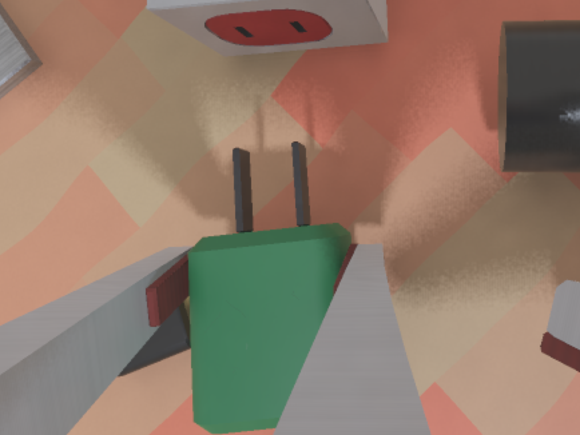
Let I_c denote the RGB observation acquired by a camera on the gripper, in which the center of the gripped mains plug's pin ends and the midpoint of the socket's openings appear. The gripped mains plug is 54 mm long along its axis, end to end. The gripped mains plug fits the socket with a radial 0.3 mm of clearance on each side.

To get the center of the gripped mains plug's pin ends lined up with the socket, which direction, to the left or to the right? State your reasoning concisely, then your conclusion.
Leading end at [269, 146], socket at [271, 29]
Gap along the axis ≈ 26.7 mm
Pushed straight in, it lands at [268, 30]
Its miss has a component of 2.8 px to the left
Scale that way ≈ 4.59 px/mm
Offset = 2.8 / 4.59 = 0.6 mm
Final answer: Right
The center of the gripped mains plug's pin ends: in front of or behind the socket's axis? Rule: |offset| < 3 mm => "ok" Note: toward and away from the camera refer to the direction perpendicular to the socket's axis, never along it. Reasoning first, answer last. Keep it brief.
Leading end at [269, 146], socket at [271, 29]
Gap along the axis ≈ 26.7 mm
Pushed straight in, it lands at [268, 30]
Its miss has a component of 0.6 px away from the viewer
Scale that way ≈ 1.54 px/mm
Offset = 0.6 / 1.54 = 0.4 mm
Final answer: ok
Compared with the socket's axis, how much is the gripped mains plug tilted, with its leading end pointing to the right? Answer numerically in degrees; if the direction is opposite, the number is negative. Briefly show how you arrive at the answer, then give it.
Leading end at [269, 146]
50 mm back along its center line: [283, 387]
If it were straight, that would be at [272, 387]
The difference has a component of 11.1 px to the right
At about 5.14 px/mm, that's 11.1 / 5.14 = 2.2 mm
Its back end leans asin(2.2 / 50) = 3° that way, so its leading end points to the left
Final answer: -3
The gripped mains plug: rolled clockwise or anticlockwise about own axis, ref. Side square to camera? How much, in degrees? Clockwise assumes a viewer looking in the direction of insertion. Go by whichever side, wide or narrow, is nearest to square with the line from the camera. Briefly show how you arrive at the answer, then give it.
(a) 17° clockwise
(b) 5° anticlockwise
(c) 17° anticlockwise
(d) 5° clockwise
Across its leading end, its midline runs from [237, 149] to [301, 142]
Square to the camera, that would run from [235, 148] to [302, 144]
So it's rolled about 17° anticlockwise
Final answer: c
